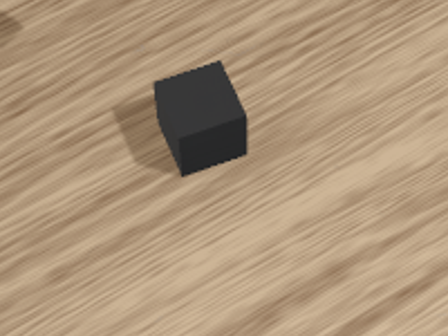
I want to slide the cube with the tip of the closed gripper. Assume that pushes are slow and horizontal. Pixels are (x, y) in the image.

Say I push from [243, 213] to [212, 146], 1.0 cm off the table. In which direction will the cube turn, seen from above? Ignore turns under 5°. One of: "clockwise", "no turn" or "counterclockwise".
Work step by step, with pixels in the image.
In the image, it goes mostly up.
The center of mass is at [201, 119]. Projected to the push's height, it's at [201, 124].
The push's line passes through the center of mass.
Pushing up, through the center of mass, slides it with almost no turn.
Answer: no turn
